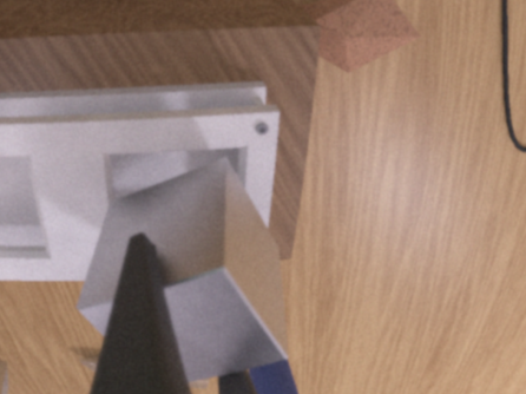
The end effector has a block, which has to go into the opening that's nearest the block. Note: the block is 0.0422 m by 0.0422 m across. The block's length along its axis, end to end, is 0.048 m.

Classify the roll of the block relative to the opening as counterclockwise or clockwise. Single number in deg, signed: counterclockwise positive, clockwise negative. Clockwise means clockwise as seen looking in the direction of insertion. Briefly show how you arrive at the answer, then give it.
Across its leading end, its midline runs from (144, 242) to (252, 204)
Matched to the opening, that would run from (136, 221) to (257, 226)
So it's rolled about 28° counterclockwise
Answer: 28

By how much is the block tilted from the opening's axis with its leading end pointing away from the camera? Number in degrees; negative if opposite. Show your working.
Leading end at (196, 225)
30 mm back along its center line: (190, 290)
If it were straight, that would be at (207, 290)
The difference has a component of 1.5 px towards the camera
At about 2.2 px/mm, that's 1.5 / 2.2 = 0.7 mm
Its tail end leans asin(0.7 / 30) = 1° that way, so its leading end points away from the camera
Answer: 1

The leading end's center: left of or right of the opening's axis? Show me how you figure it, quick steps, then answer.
Leading end at (196, 225), opening at (177, 206)
Gap along the axis ≈ 7.6 mm
Pushed straight in, it lands at (194, 210)
Its miss has a component of 16.3 px right
Scale that way ≈ 2.89 px/mm
Offset = 16.3 / 2.89 = 5.6 mm
Answer: right

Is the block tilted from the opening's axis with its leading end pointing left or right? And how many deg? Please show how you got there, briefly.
Leading end at (196, 225)
30 mm back along its center line: (190, 290)
If it were straight, that would be at (207, 290)
The difference has a component of 17.2 px left
At about 3.46 px/mm, that's 17.2 / 3.46 = 5.0 mm
Its tail end leans asin(5.0 / 30) = 10° that way, so its leading end points right
Answer: right, 10 degrees

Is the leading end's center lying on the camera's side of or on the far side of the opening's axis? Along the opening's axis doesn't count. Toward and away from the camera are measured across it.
far side

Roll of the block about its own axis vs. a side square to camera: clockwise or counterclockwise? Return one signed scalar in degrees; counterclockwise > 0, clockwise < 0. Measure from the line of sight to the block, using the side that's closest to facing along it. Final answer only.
31

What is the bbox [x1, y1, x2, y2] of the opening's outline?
[109, 150, 241, 253]

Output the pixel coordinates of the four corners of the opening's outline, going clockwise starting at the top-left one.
(109, 157), (241, 150), (235, 246), (119, 253)

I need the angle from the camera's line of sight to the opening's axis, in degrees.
39 degrees

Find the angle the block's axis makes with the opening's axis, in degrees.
10 degrees
